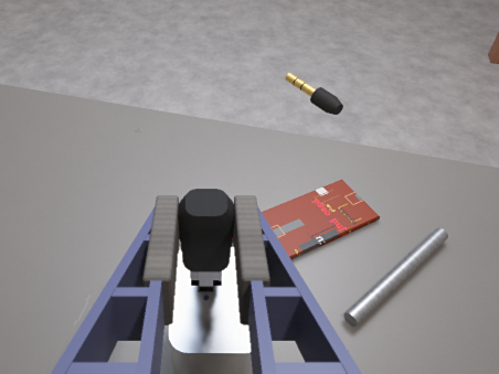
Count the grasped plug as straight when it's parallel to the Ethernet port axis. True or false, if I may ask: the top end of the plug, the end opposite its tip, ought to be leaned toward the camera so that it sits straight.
False

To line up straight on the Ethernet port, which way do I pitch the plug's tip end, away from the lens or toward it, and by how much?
Toward the lens, 12°

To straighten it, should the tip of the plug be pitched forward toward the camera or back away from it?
The tip should be pitched forward toward the camera.
